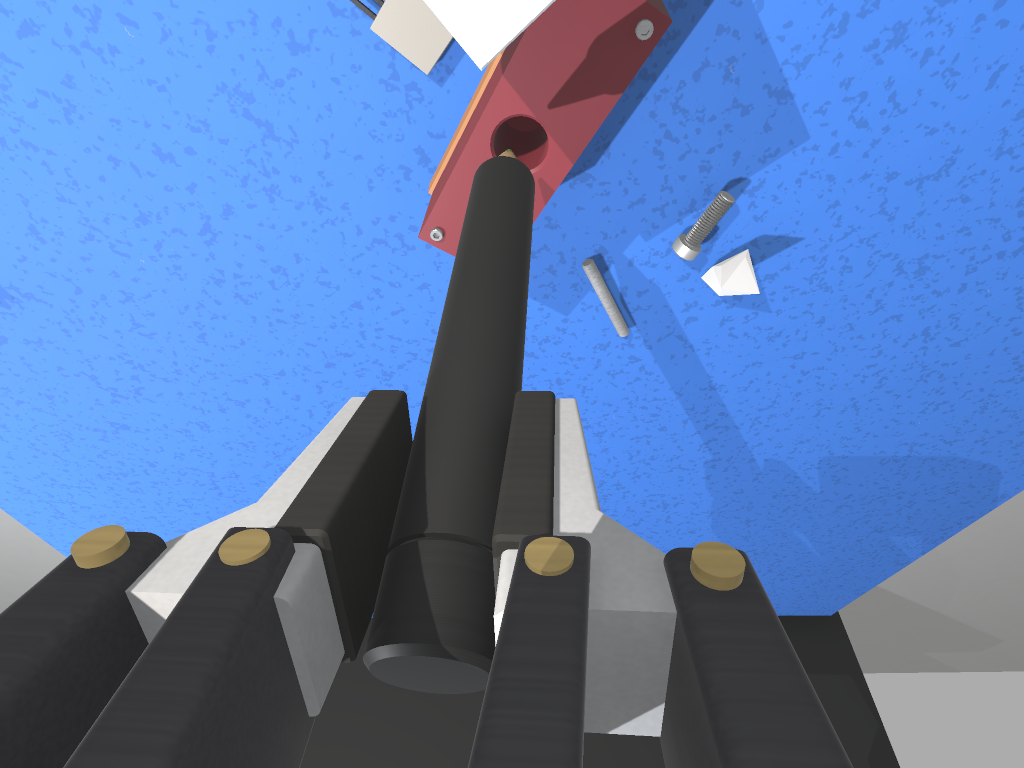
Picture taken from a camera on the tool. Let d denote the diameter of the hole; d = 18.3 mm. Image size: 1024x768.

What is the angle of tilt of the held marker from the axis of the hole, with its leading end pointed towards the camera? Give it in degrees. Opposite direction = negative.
0
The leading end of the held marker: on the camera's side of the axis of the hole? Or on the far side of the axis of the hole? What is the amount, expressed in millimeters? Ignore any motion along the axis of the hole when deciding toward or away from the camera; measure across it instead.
Camera's side, 4.1 mm
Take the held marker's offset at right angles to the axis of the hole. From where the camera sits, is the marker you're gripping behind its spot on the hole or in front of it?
In front
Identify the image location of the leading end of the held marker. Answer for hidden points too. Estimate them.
[509, 151]
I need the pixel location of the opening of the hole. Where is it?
[520, 146]
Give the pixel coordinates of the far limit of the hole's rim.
[517, 172]
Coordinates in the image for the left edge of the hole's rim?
[493, 141]
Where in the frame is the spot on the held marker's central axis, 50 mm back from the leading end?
[495, 242]
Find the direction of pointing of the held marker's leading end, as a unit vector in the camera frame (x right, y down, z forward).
[0.06, -0.73, 0.68]
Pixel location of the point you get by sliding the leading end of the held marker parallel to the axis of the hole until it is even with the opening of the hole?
[512, 131]
